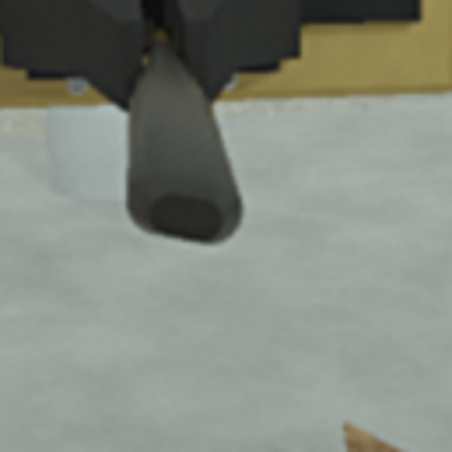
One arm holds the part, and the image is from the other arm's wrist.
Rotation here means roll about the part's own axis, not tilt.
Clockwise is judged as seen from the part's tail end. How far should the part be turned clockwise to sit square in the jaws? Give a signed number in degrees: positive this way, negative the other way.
14
